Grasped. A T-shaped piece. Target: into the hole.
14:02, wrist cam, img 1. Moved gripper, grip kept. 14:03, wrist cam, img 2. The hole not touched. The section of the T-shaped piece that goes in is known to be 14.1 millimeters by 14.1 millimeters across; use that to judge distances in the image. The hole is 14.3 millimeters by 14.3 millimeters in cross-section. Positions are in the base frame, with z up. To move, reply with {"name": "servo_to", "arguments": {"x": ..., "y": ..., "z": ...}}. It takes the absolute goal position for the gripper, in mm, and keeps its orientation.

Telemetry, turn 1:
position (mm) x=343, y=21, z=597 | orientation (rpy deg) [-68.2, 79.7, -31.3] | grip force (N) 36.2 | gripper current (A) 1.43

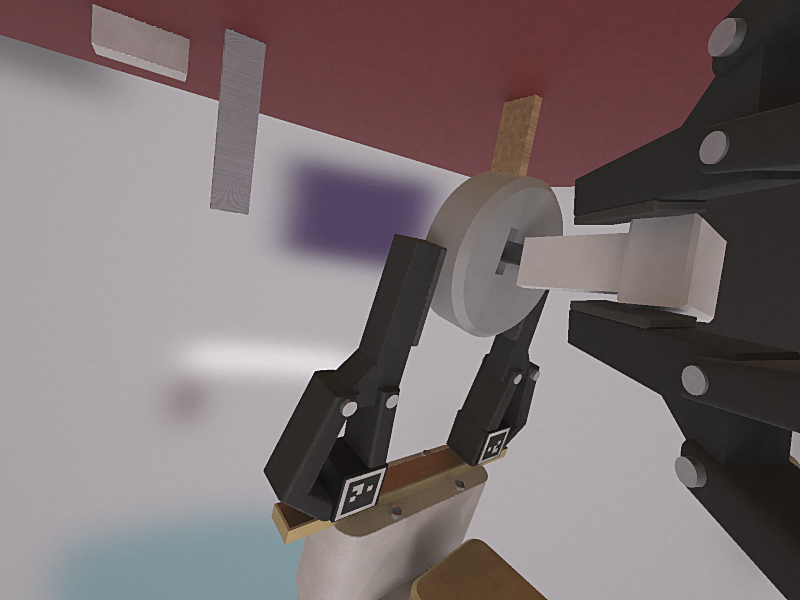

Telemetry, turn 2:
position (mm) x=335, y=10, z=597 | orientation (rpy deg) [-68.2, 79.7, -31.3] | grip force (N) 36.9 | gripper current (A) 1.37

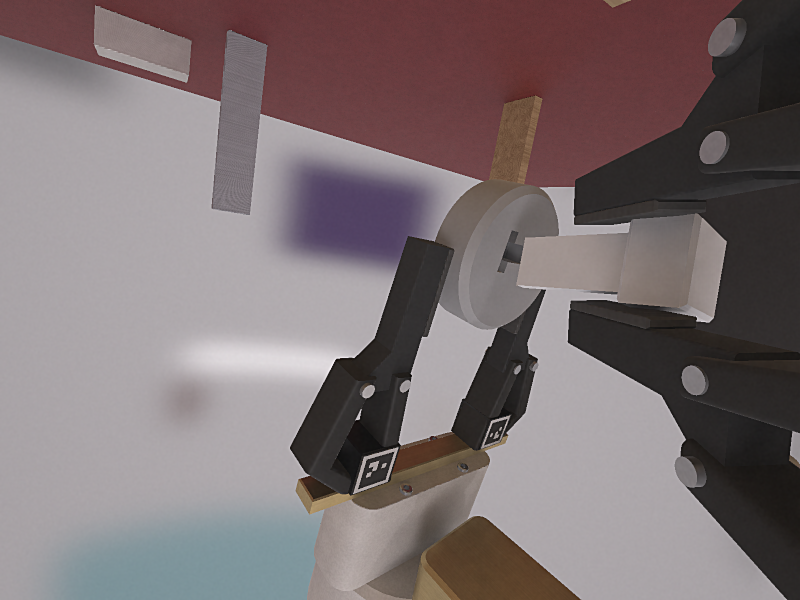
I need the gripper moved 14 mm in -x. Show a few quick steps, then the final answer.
Now at x=335, y=10, z=597
Move by x=-14, y=0, z=0
x: 335 - 14 = 321
y: 10 + 0 = 10
z: 597 + 0 = 597
Answer: {"name": "servo_to", "arguments": {"x": 321, "y": 10, "z": 597}}
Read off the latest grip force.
36.9 N
